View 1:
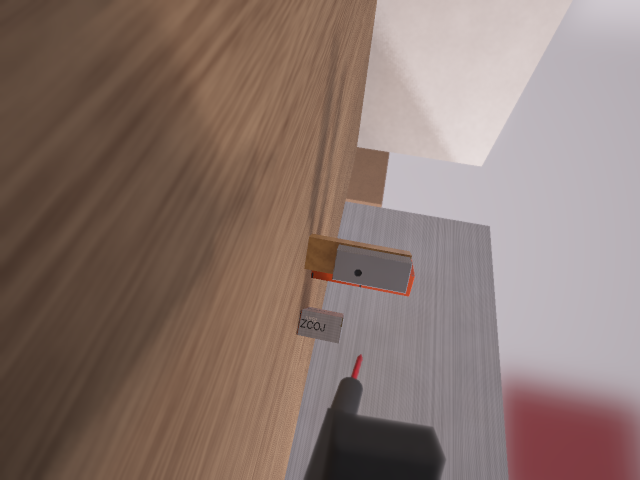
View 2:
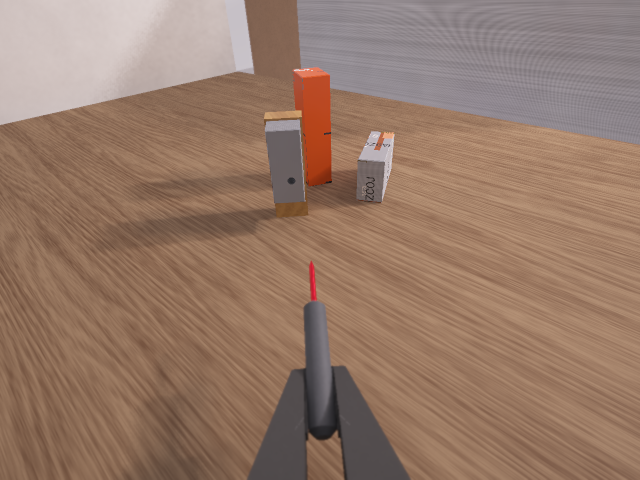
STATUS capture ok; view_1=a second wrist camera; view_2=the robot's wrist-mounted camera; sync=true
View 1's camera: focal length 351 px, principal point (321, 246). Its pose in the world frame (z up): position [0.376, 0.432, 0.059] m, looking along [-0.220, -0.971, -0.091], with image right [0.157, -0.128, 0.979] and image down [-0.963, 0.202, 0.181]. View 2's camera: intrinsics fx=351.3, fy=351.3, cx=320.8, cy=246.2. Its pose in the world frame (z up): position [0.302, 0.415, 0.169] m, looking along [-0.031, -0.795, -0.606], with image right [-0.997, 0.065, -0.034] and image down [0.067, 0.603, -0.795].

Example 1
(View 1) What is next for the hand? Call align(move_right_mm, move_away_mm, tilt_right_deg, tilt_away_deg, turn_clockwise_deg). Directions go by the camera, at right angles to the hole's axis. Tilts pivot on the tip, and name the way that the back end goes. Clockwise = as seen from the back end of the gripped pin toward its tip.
align(-4.2, -9.9, 7, 1, 0)
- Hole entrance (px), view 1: (358, 272)
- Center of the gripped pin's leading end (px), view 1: (361, 354)
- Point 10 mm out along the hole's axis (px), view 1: (357, 277)
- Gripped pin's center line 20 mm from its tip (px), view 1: (353, 380)
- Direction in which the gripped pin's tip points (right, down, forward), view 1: [0.25, -0.18, 0.95]
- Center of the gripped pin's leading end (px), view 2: (311, 260)
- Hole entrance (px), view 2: (291, 180)
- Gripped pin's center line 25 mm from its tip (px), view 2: (314, 307)
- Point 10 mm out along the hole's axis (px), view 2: (291, 188)
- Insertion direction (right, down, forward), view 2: [-0.07, -0.60, 0.79]
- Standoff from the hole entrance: 88.8 mm
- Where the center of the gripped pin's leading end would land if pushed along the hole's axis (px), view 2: (305, 172)
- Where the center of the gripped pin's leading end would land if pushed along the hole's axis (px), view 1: (363, 287)
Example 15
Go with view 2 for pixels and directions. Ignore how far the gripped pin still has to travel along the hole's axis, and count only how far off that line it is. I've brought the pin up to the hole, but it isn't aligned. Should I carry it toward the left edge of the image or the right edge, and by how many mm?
The left edge, 9.0 mm
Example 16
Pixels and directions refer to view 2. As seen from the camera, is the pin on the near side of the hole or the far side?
near
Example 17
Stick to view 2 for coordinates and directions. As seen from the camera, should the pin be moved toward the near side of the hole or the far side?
far
